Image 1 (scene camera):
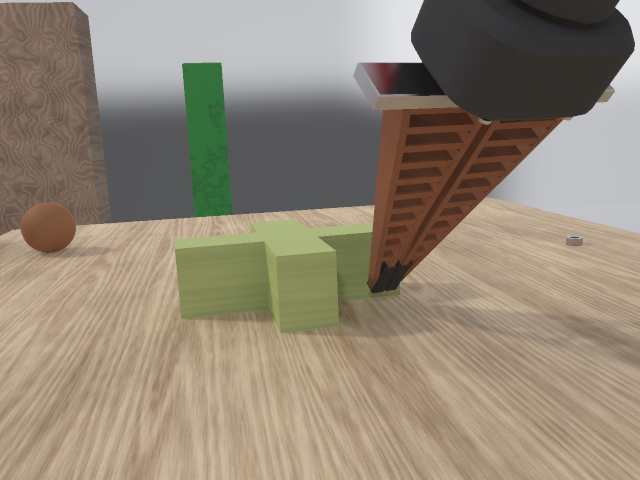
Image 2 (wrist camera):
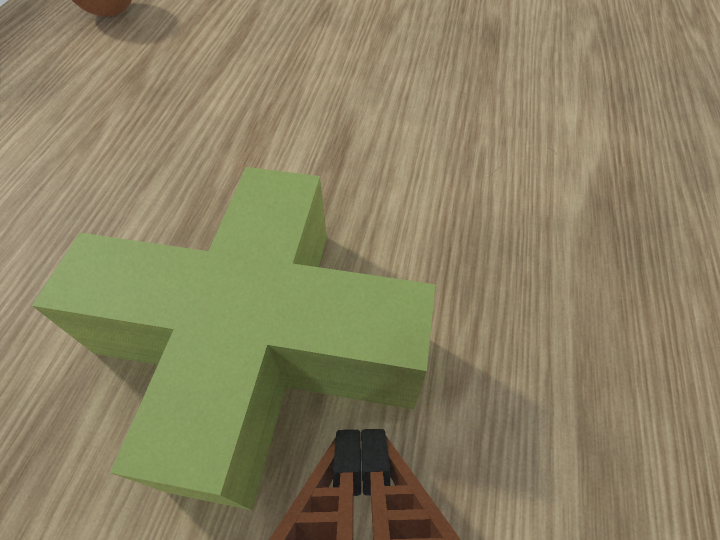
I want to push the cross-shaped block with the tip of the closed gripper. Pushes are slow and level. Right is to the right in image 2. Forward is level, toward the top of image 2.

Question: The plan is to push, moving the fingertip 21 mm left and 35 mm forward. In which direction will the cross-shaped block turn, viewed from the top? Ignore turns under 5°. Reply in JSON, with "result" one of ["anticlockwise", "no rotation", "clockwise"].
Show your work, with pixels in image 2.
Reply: The push goes from (360, 440) to (298, 329).
In image 2, it goes mostly up.
The center of mass is at (248, 322). Projected to the push's height, it's at (253, 332).
The push's line passes right of the center of mass.
Pushing up, right of the center of mass, turns it counterclockwise.
Answer: {"result": "anticlockwise"}
